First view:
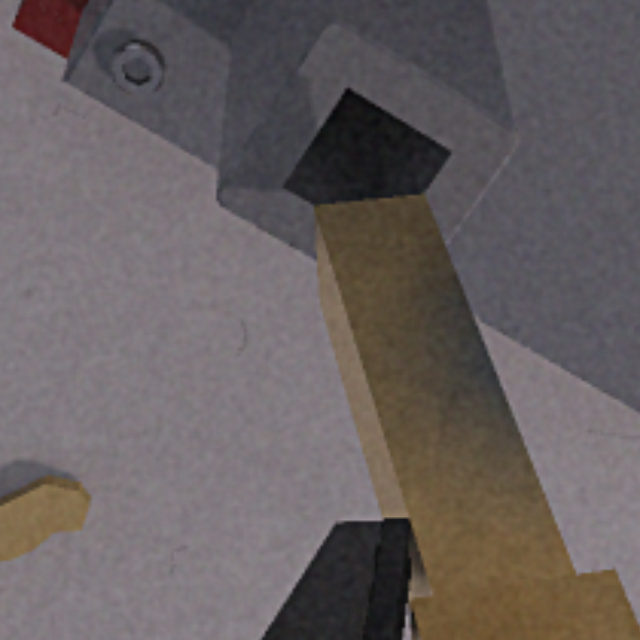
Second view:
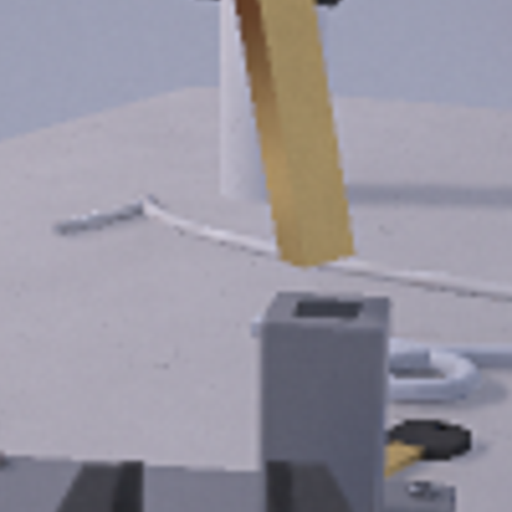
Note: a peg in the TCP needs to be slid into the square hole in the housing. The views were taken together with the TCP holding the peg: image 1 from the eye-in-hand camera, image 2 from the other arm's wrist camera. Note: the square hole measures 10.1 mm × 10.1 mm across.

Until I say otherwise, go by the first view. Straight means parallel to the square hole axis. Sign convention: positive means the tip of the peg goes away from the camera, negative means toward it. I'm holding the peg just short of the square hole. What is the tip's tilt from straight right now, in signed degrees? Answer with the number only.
-5

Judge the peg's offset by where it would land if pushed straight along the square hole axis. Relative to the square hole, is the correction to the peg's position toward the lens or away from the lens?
Toward the lens

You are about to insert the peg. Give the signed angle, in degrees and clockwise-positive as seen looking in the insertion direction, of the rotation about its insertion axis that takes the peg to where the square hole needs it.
+35°

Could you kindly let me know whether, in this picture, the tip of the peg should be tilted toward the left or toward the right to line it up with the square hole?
The tip should be tilted toward the right.
